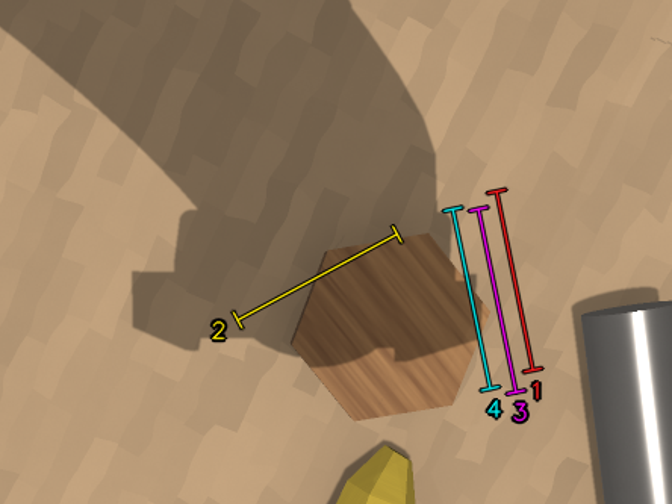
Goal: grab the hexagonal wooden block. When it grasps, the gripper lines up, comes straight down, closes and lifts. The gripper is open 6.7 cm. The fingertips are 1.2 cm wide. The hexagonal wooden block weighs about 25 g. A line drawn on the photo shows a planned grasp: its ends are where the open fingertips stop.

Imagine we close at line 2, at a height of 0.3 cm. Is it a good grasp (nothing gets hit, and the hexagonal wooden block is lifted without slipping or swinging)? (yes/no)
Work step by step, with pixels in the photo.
Open fingertips: (237, 320) and (397, 234)
Way in: a finger hits the hexagonal wooden block at (406, 236).
Answer: no
